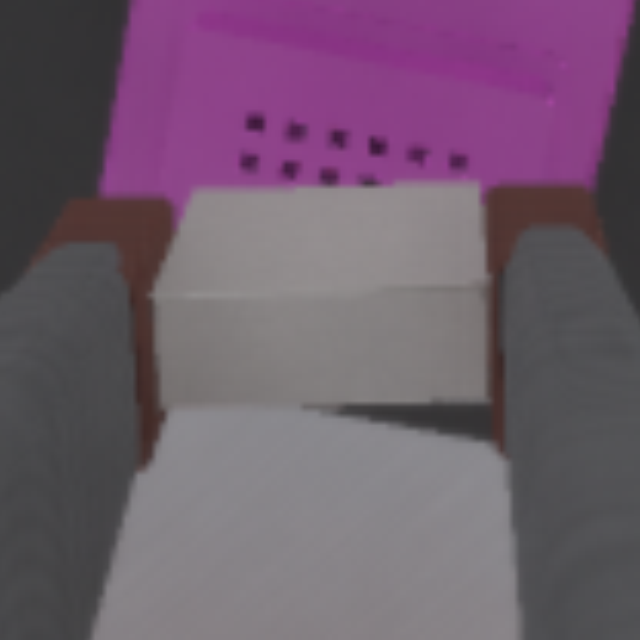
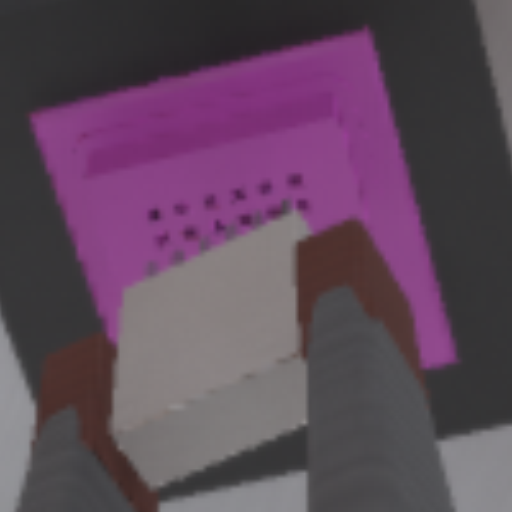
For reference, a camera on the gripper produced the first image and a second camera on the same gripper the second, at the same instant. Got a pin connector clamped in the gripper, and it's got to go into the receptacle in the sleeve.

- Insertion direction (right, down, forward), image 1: [-0.02, -0.24, 0.97]
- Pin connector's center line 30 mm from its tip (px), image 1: (323, 340)
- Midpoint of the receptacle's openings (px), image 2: (228, 211)
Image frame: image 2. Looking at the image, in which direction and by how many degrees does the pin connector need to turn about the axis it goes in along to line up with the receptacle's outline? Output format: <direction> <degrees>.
clockwise 13.0
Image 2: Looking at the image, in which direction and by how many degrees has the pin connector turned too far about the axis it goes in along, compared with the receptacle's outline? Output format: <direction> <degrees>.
counterclockwise 13.0
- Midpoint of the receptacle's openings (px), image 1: (353, 163)
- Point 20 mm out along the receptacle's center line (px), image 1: (339, 239)
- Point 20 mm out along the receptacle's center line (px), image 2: (228, 302)
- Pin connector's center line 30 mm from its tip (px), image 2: (226, 411)
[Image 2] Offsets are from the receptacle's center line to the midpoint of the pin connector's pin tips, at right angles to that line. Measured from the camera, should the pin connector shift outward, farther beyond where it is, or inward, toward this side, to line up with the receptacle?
Outward
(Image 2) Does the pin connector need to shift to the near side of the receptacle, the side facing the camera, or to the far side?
far
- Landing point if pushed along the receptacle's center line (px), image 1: (349, 176)
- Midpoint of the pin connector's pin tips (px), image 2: (226, 245)
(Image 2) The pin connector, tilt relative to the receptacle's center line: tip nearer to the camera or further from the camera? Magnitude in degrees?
Nearer, 2.1°
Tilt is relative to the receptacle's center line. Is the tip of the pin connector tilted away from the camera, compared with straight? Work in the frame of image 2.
No
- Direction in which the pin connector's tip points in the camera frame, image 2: [0.01, -0.42, 0.91]
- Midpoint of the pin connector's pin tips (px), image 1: (342, 213)
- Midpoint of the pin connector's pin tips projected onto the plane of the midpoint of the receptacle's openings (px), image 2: (226, 202)
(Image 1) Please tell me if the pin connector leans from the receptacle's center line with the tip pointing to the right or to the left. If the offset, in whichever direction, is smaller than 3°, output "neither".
neither
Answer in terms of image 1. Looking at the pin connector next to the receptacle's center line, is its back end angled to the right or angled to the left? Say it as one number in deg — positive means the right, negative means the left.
+0.6
